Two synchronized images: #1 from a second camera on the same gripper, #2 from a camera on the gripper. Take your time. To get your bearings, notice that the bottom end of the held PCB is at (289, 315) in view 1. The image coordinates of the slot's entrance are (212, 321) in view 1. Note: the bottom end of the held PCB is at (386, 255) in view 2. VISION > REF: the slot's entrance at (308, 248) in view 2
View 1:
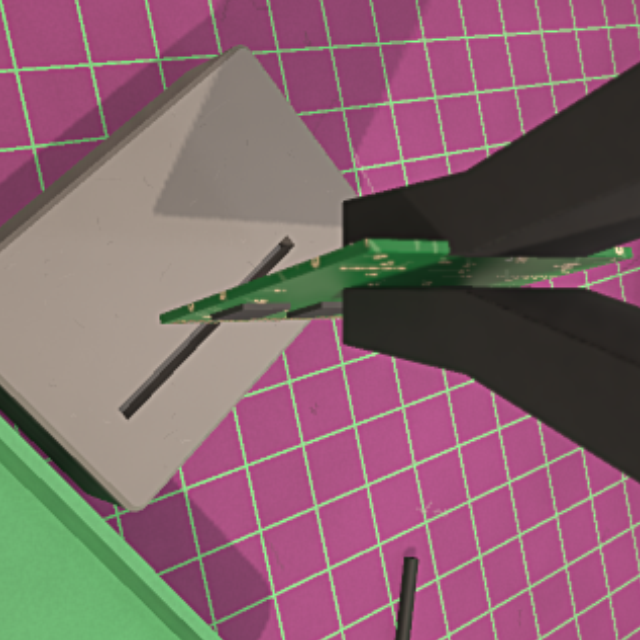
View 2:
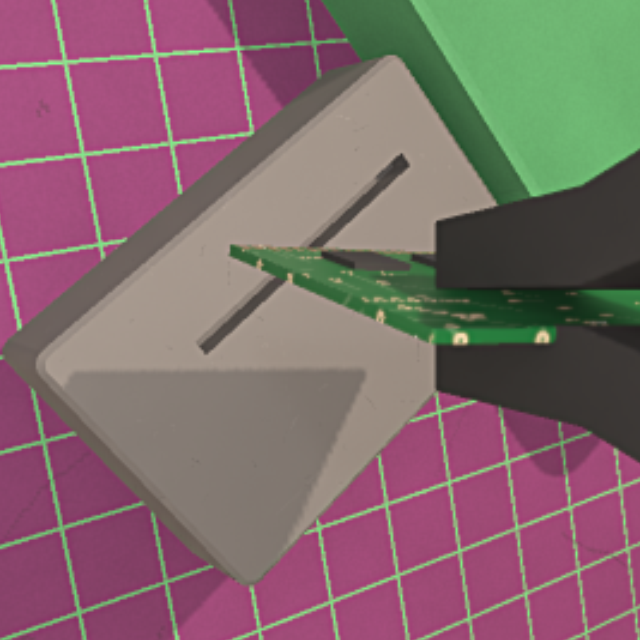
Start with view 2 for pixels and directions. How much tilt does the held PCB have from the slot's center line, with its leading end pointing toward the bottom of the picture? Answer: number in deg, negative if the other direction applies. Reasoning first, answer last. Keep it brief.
Leading end at (386, 255)
30 mm back along its center line: (493, 290)
If it were straight, that would be at (501, 260)
The difference has a component of 30.9 px toward the bottom of the picture
At about 7.7 px/mm, that's 30.9 / 7.7 = 4.0 mm
Its back end leans asin(4.0 / 30) = 8° that way, so its leading end points toward the top of the picture
So: -8

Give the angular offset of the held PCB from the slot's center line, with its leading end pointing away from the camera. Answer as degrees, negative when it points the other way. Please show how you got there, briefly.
If it were straight, the held PCB would be seen about 30° from end-on
It's seen about 29° from end-on
Its back end leans 30 - 29 = 1° nearer to the camera, so its leading end points further from the camera
So: 1

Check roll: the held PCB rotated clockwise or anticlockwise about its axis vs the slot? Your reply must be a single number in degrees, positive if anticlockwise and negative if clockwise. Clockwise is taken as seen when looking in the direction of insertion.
-42
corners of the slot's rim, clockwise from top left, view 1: (286, 234), (295, 245), (128, 420), (117, 409)
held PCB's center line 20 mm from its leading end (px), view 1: (354, 296)
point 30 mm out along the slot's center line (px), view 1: (288, 319)
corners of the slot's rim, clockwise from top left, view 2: (194, 342), (401, 152), (410, 165), (206, 355)
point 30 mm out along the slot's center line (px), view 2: (396, 251)
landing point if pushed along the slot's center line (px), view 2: (303, 252)
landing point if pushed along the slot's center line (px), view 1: (216, 318)

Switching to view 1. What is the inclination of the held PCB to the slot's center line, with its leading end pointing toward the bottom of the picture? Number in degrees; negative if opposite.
8

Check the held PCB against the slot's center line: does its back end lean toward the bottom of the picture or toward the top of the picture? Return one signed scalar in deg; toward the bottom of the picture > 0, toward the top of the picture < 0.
-8
